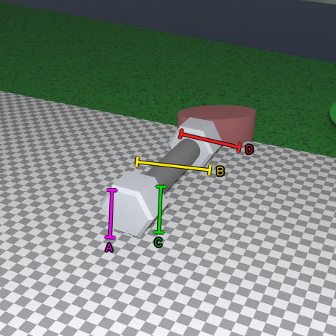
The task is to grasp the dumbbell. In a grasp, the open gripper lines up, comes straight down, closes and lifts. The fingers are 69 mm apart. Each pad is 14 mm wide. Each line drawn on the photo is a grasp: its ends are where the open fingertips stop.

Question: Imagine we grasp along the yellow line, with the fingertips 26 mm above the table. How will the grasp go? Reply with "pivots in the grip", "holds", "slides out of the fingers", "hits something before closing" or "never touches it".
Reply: slides out of the fingers
